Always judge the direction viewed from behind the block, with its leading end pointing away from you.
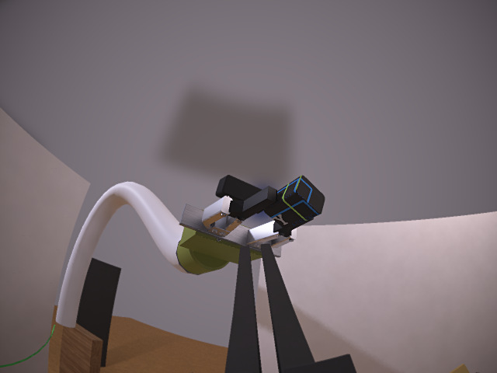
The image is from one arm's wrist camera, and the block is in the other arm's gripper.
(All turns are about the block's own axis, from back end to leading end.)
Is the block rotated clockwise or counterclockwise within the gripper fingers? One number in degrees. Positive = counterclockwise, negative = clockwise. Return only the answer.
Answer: 20

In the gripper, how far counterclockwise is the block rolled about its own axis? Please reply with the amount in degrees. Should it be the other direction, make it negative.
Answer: 20
